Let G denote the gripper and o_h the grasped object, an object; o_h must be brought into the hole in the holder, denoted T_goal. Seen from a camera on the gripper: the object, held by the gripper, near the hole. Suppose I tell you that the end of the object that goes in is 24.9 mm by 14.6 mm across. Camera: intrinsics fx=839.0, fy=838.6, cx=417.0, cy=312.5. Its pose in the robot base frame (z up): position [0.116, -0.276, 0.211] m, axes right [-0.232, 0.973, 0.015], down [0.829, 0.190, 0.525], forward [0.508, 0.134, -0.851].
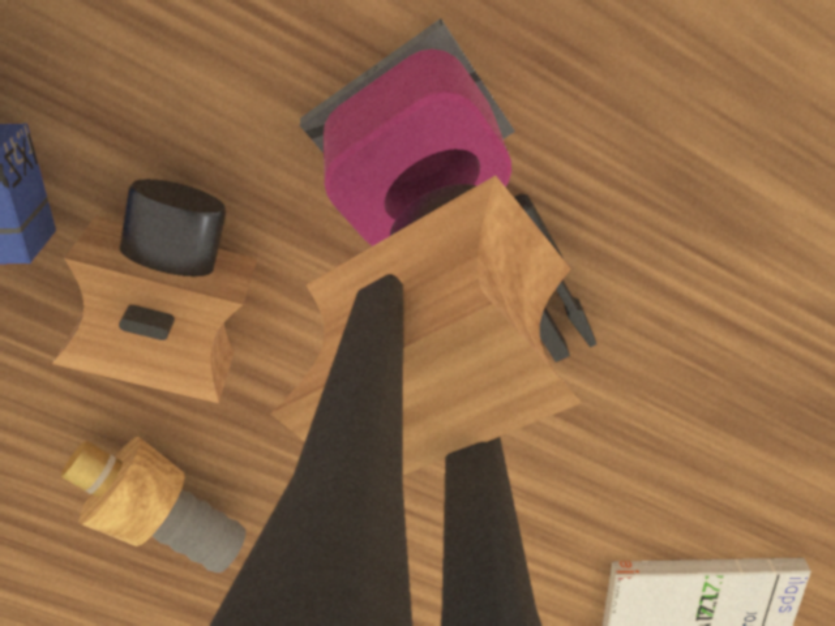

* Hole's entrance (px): (431, 186)
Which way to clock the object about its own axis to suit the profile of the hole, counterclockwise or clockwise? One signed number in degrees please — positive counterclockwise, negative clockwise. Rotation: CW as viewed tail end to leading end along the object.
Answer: -3
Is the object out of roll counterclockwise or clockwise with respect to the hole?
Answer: Counterclockwise
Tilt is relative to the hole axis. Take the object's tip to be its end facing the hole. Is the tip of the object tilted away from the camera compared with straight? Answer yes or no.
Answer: no
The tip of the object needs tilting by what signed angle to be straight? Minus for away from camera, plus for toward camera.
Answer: -2°
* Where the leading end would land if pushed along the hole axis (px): (429, 167)
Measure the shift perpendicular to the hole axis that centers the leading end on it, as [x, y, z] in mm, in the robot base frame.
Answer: [4.7, 1.7, -0.6]
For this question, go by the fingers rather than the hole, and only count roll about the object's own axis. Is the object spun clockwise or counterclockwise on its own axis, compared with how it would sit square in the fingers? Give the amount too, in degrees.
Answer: Counterclockwise, 3 degrees
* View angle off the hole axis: 30 degrees
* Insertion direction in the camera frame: [-0.09, -0.62, 0.78]
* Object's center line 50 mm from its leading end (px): (422, 397)
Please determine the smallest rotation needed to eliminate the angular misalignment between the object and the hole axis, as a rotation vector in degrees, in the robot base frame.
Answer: [-9, -6, 1]
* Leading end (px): (440, 219)
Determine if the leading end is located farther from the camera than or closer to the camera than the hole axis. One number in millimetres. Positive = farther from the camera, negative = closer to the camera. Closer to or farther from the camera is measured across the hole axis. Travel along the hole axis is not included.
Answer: -5
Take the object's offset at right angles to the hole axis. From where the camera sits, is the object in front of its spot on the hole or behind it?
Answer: in front
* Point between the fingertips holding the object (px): (426, 338)
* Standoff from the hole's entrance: 22 mm
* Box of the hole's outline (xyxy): [384, 149, 479, 221]
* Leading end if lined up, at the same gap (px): (443, 239)
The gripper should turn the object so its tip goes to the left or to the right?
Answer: So the tip goes to the left.
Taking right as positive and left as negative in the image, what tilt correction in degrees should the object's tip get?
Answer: -11°
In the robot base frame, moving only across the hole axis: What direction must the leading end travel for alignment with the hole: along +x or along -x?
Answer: +x
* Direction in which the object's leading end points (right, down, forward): [0.08, -0.67, 0.73]
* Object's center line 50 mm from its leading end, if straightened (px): (476, 381)
